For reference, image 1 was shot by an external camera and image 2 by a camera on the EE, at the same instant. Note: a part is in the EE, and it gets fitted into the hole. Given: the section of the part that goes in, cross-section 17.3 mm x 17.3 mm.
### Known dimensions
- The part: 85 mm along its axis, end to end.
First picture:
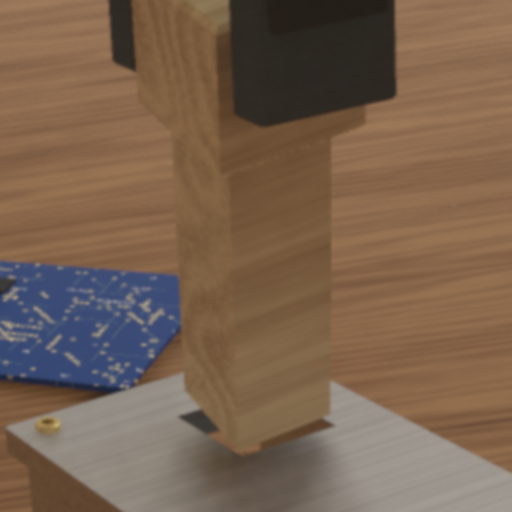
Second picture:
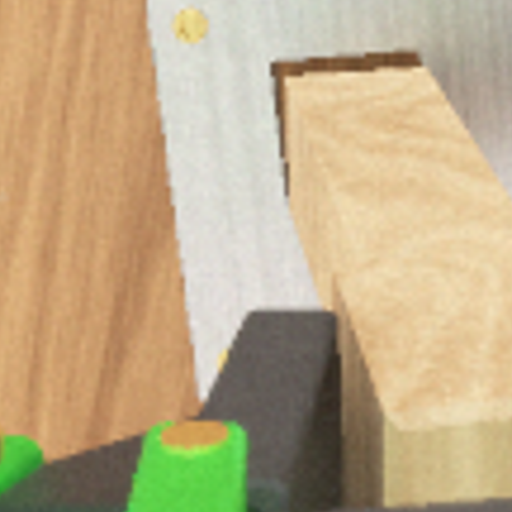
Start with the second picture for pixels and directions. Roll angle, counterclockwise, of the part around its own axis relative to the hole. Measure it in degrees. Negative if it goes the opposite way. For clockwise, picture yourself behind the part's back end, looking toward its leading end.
-4.9
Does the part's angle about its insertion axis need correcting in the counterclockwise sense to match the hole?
Yes.
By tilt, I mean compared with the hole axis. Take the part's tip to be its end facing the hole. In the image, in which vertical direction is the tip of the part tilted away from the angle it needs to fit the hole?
Up
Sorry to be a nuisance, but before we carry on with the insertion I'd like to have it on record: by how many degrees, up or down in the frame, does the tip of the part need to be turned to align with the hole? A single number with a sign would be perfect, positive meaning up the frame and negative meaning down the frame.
-7.8°
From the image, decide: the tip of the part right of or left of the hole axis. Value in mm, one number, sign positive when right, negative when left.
+1
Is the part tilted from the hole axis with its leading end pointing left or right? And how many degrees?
14.8 degrees left
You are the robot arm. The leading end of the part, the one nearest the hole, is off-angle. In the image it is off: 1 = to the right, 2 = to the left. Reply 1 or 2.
2
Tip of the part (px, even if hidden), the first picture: (256, 405)
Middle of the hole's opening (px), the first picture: (255, 421)
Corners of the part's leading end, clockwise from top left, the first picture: (191, 394), (271, 363), (323, 416), (240, 449)
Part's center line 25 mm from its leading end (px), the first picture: (253, 290)
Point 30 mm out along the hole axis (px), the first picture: (248, 256)
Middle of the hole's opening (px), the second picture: (352, 129)
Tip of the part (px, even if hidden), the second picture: (356, 136)
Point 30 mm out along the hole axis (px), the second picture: (325, 194)
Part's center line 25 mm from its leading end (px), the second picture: (394, 218)
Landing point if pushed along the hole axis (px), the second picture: (358, 130)
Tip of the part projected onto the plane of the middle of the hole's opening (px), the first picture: (257, 422)
